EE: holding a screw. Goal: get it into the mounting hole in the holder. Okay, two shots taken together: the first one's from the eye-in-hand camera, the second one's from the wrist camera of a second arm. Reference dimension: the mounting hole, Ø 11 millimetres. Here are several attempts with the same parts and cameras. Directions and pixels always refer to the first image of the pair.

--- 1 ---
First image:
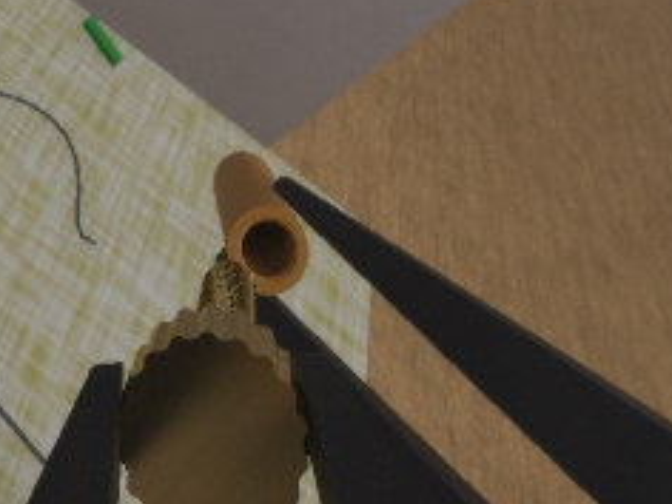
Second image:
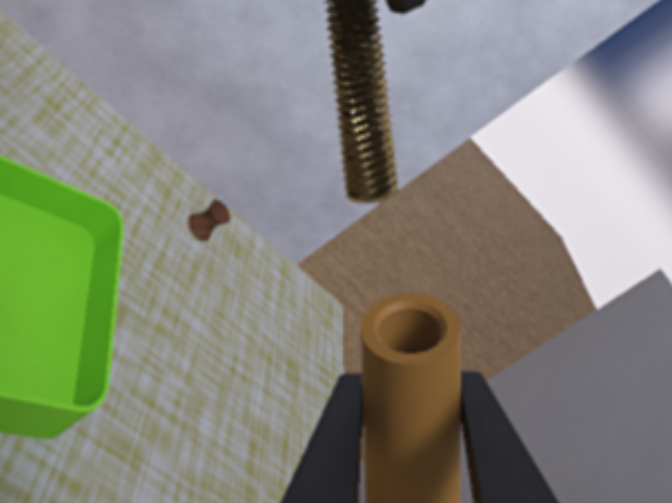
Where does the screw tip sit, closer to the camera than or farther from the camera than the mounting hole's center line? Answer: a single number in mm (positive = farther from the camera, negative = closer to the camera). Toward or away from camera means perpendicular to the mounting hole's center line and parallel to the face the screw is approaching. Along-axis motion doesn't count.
-2.7
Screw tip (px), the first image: (229, 287)
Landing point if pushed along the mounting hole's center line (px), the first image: (221, 249)
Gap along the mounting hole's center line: 20.8 mm

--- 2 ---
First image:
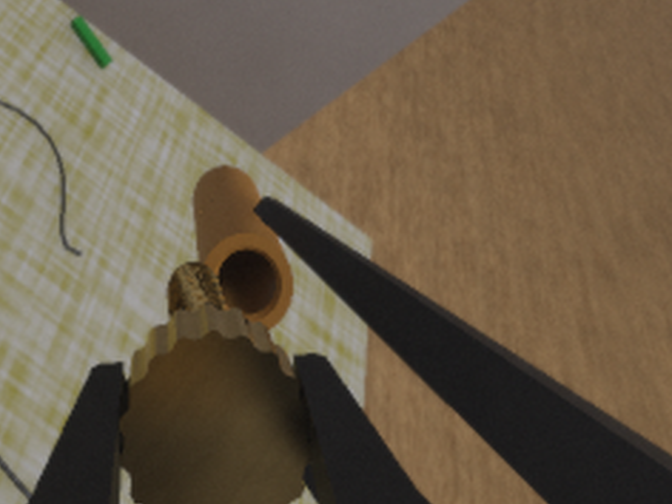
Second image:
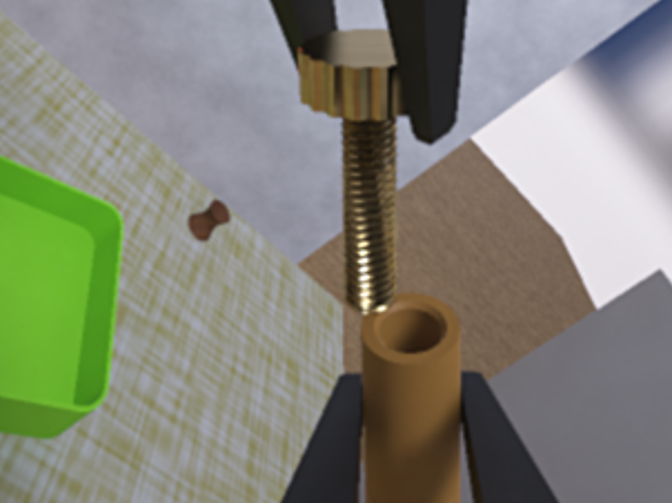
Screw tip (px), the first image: (193, 289)
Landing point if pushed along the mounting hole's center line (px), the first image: (193, 288)
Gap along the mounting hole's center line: 0.7 mm

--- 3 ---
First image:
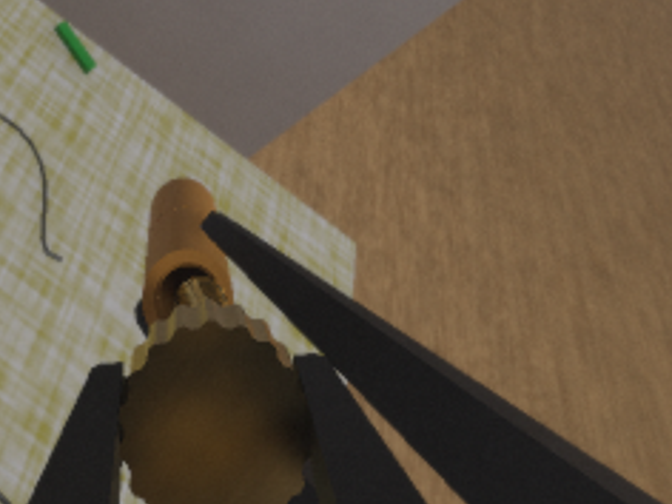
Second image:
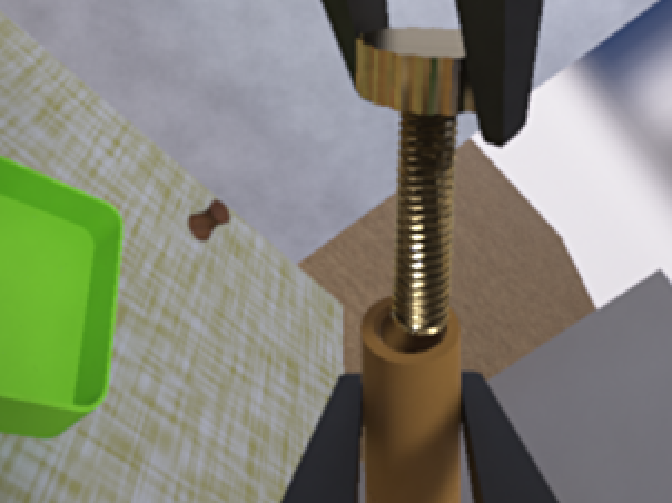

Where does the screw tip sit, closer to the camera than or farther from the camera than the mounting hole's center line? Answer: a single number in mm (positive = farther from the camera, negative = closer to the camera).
0.0
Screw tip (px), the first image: (200, 304)
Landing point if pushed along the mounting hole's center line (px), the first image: (200, 298)
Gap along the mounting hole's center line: 2.9 mm
